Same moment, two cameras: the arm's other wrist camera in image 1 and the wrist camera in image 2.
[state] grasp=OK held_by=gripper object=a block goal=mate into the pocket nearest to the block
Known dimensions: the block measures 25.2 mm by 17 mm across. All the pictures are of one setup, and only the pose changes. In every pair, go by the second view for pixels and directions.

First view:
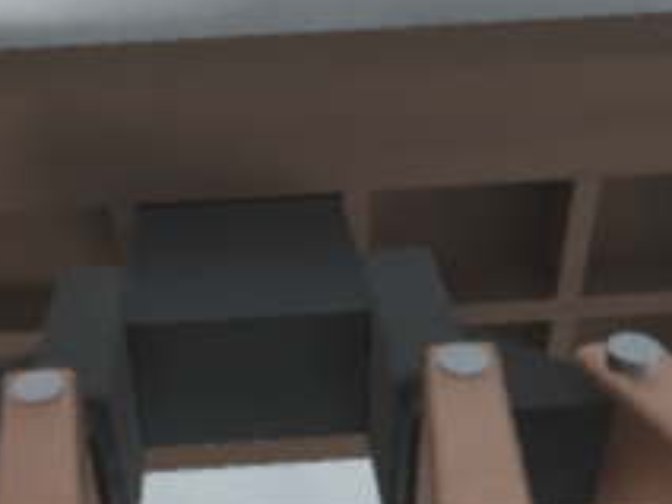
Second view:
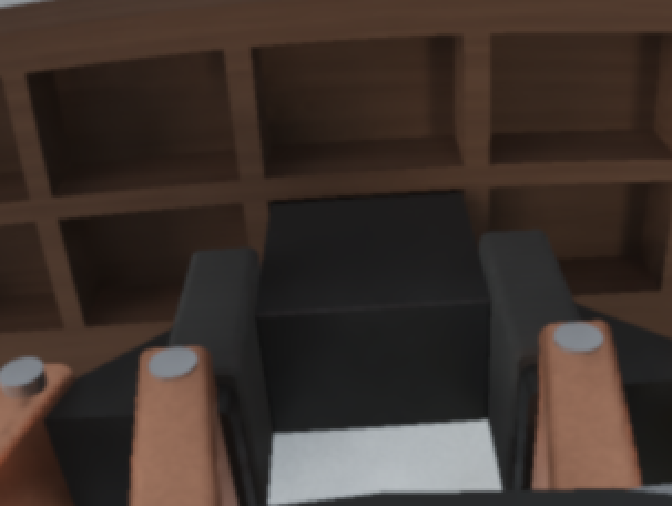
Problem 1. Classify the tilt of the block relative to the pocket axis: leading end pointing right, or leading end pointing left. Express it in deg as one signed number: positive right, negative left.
0
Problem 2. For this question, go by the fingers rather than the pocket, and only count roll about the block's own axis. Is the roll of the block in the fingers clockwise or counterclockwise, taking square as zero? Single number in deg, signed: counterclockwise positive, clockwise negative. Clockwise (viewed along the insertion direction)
0
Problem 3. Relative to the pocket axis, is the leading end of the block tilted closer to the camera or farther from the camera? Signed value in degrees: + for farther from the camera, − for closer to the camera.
0
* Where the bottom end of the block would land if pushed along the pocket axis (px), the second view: (369, 253)

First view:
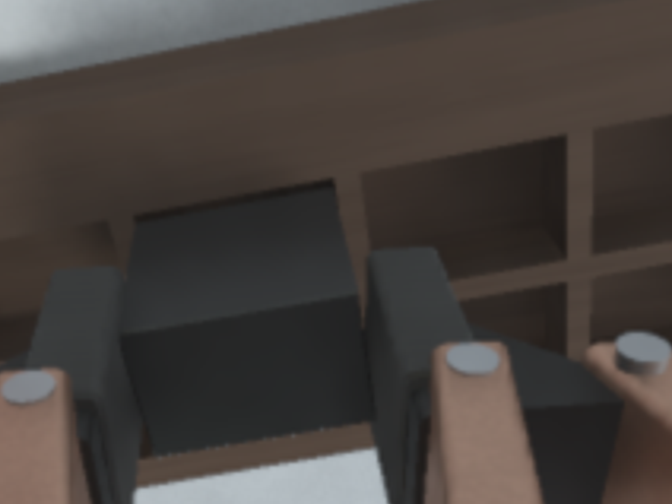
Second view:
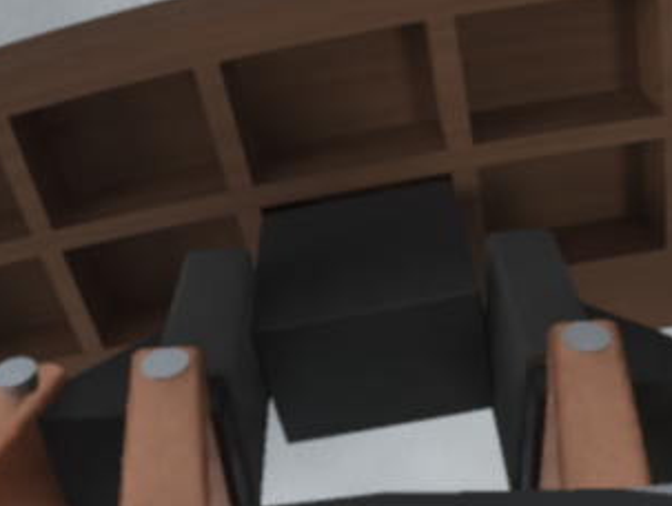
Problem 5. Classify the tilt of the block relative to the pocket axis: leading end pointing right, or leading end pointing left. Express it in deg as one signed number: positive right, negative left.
0
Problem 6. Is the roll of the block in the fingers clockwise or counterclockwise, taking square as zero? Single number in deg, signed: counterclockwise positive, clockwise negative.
8
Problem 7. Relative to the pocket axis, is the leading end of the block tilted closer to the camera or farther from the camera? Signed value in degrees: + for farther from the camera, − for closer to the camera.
0
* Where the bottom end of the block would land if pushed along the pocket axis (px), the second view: (367, 245)

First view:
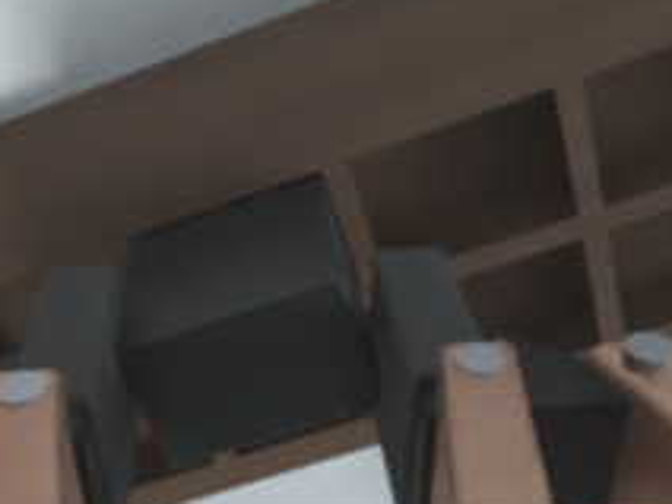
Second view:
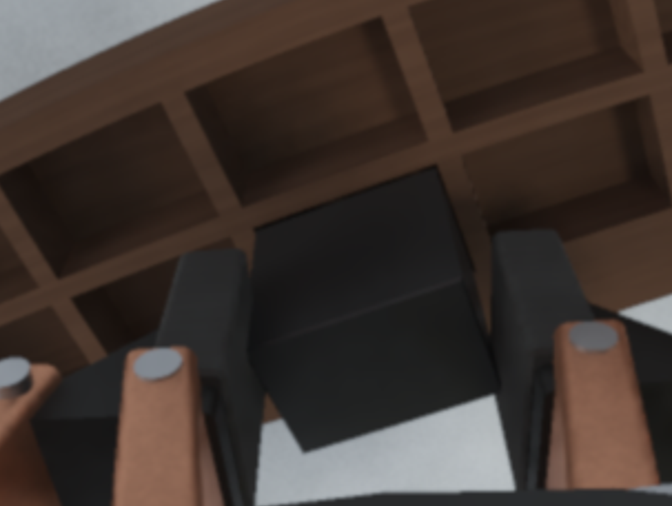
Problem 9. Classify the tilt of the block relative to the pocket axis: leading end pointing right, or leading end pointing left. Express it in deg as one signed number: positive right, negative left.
0
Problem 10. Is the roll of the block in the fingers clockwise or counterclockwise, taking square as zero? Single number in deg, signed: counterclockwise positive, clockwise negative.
17
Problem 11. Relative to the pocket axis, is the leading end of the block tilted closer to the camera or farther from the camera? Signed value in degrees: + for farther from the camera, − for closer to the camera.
0
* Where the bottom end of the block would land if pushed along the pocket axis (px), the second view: (366, 249)

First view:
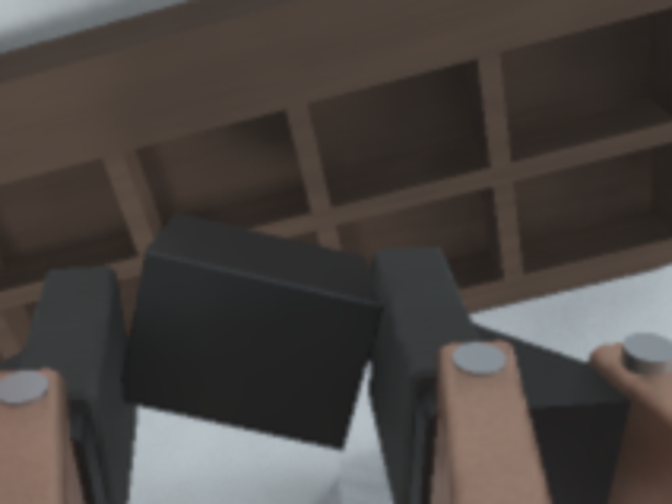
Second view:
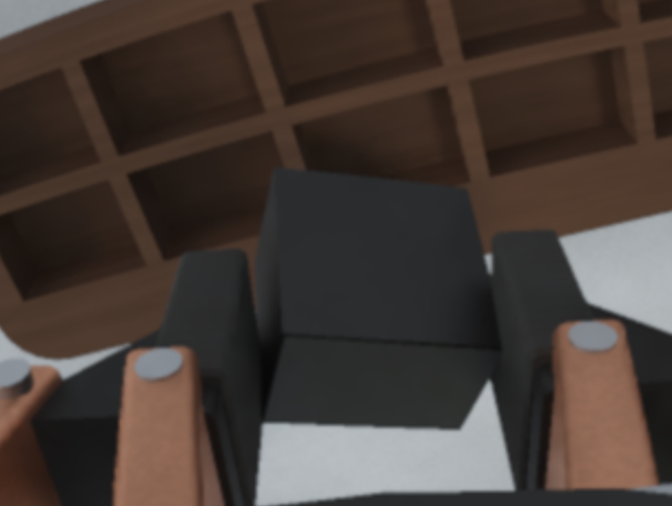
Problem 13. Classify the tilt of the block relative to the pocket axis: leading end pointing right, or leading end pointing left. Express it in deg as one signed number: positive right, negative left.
-3
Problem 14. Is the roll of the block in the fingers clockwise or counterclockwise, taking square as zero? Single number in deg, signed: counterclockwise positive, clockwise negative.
-16
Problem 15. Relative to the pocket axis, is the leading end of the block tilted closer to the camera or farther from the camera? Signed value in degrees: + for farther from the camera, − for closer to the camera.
-17
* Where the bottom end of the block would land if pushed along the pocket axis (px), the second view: (354, 137)

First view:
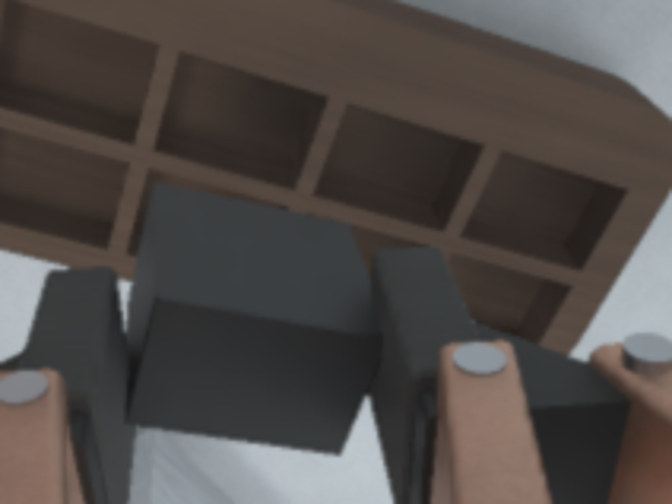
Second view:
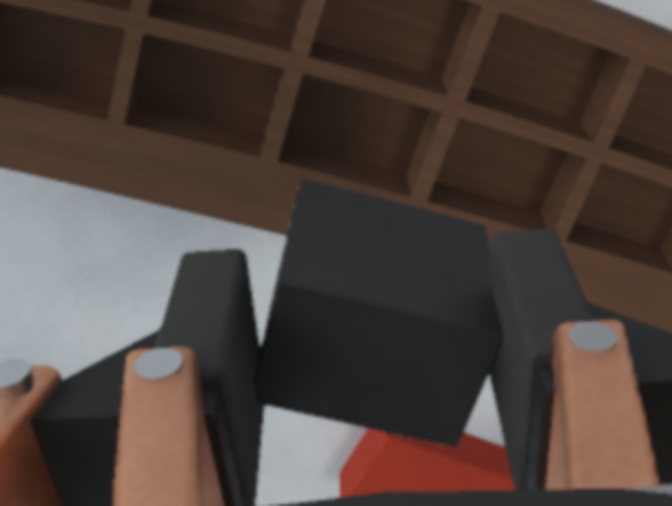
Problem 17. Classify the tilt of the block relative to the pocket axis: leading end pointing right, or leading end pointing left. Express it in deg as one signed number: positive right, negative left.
3
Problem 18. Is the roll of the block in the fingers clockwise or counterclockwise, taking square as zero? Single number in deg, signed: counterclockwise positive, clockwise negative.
-18
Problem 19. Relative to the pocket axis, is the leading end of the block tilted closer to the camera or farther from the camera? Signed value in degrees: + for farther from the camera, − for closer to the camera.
1
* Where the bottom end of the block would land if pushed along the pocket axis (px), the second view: (368, 130)

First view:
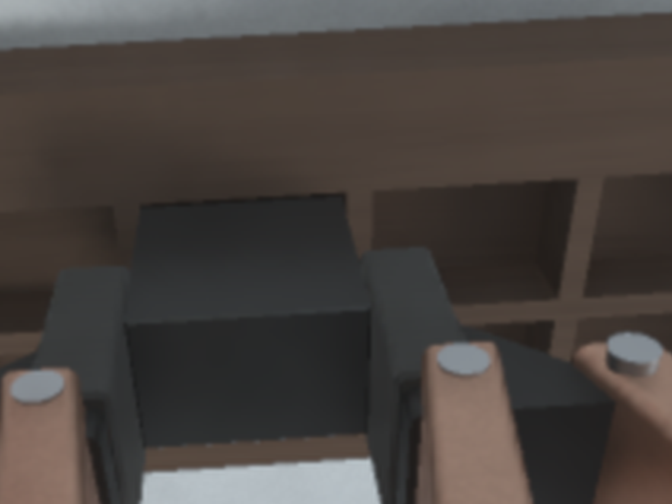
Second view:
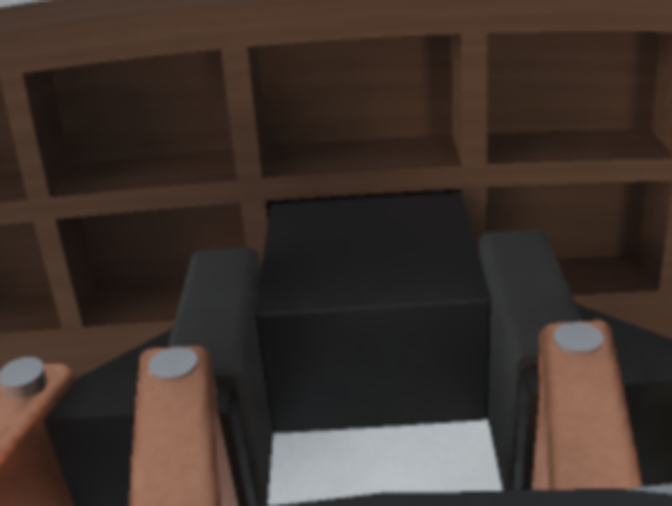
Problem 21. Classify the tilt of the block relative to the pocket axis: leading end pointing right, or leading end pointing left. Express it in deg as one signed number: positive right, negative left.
0
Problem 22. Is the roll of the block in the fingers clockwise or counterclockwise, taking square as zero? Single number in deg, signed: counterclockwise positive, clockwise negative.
0
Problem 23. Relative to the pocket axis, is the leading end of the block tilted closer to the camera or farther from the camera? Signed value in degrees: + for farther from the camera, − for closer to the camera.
0
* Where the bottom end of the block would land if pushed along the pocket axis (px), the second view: (369, 253)
